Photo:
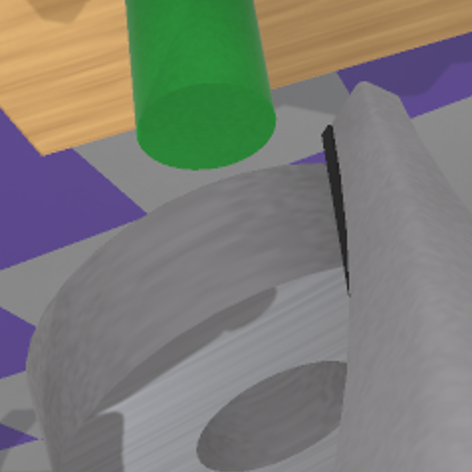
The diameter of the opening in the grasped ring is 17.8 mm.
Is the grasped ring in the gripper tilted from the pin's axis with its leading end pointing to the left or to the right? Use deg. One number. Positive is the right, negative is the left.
-16

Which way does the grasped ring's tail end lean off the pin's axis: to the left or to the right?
right

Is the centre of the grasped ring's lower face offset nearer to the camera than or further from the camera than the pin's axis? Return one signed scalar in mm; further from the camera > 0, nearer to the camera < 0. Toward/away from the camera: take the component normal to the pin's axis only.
0

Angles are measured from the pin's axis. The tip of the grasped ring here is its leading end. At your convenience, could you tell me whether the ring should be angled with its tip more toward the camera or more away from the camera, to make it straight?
Toward

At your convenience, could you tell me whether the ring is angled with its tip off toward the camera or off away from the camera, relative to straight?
Away

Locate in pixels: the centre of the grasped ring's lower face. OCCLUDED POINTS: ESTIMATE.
[232, 320]

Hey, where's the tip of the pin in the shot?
[206, 129]

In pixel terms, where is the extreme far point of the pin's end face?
[212, 169]

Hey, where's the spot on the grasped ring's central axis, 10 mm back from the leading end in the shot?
[272, 398]

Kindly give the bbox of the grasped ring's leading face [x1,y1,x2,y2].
[26, 161, 418, 442]

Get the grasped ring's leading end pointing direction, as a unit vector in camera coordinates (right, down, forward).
[-0.37, -0.68, 0.63]

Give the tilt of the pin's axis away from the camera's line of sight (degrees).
53

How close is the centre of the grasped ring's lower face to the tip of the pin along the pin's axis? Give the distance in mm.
25 mm

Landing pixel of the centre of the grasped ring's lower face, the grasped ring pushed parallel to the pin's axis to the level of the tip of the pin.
[206, 128]

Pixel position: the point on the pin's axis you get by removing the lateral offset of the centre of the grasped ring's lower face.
[232, 320]
